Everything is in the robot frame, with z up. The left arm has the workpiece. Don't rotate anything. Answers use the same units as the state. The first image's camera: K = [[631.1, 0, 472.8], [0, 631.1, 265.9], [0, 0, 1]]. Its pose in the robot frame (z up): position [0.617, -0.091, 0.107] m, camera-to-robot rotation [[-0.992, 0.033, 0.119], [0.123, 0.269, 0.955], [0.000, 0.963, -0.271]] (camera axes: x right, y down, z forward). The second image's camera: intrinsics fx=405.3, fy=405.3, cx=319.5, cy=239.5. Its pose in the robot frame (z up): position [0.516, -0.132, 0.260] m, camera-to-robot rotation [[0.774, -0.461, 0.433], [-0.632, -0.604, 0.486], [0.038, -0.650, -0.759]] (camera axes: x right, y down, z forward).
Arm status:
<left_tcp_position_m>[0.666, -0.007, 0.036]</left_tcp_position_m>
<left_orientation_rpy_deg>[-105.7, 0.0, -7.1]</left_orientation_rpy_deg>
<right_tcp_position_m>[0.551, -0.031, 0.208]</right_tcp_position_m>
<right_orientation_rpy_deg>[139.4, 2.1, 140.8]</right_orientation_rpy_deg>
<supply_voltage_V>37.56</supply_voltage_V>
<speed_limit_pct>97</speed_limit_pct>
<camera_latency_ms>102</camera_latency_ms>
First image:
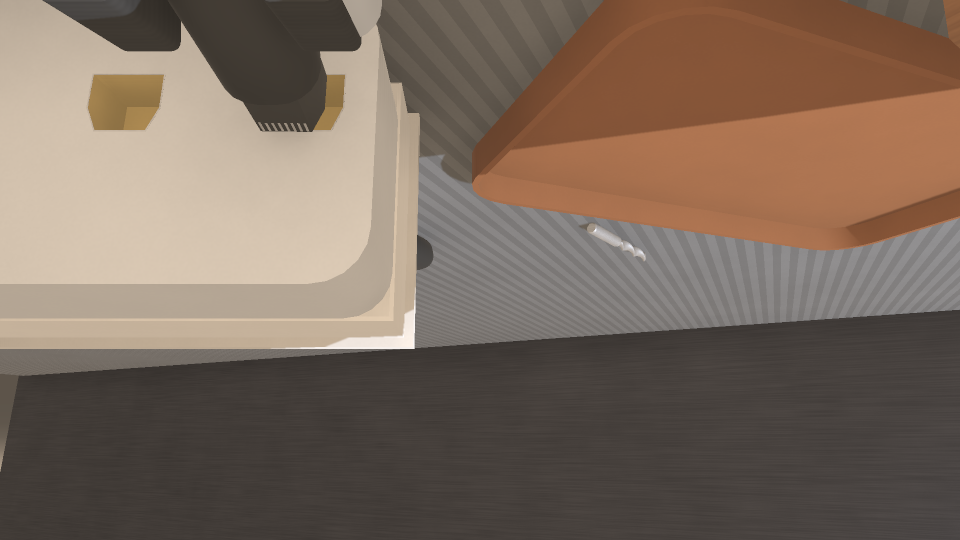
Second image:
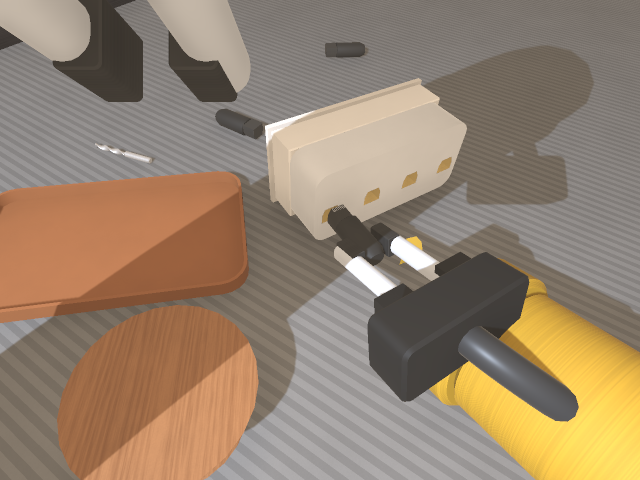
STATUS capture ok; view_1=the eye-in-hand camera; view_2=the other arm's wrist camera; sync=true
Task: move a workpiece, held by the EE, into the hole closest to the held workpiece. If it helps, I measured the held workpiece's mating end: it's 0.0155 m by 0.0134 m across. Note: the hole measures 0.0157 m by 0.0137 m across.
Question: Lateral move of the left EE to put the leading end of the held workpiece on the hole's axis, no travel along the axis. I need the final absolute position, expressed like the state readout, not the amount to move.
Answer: [0.663, -0.007, 0.034]
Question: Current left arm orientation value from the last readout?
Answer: [-105.7, 0.0, -7.1]
